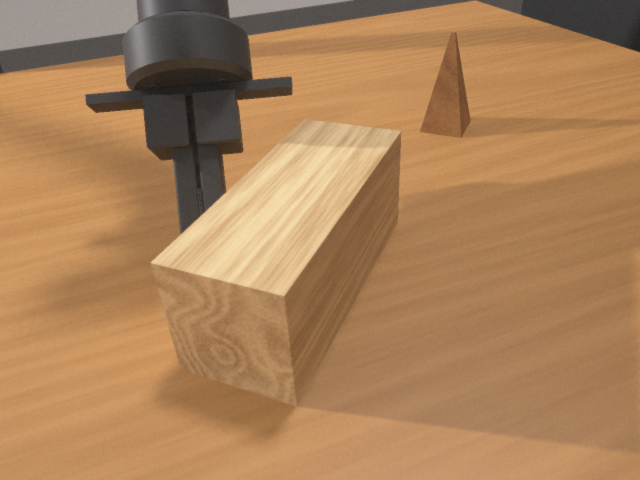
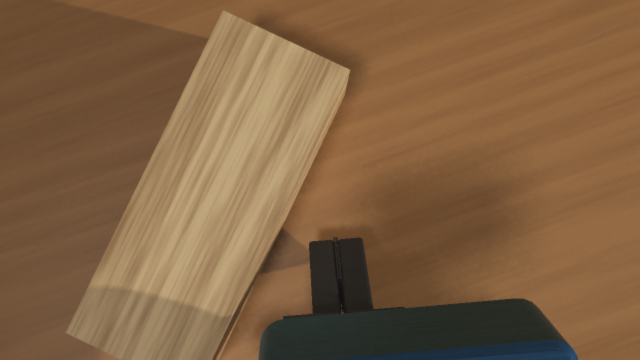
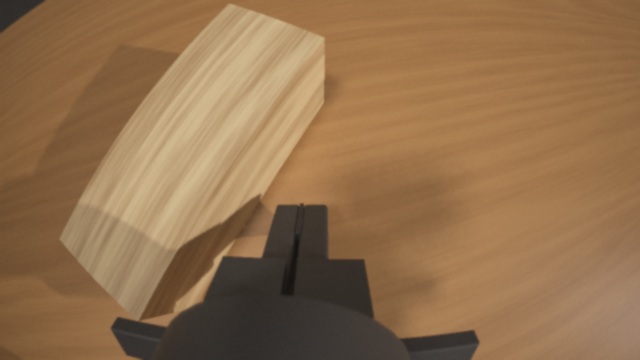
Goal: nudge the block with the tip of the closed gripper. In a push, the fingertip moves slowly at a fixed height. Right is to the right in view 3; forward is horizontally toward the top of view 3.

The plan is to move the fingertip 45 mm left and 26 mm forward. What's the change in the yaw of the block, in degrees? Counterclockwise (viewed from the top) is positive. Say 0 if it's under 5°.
0

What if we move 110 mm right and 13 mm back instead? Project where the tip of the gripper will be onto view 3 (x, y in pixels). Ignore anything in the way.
(512, 239)

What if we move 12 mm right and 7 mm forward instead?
(327, 207)

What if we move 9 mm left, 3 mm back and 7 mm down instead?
(285, 229)

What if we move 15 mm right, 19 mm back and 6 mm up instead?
(336, 261)
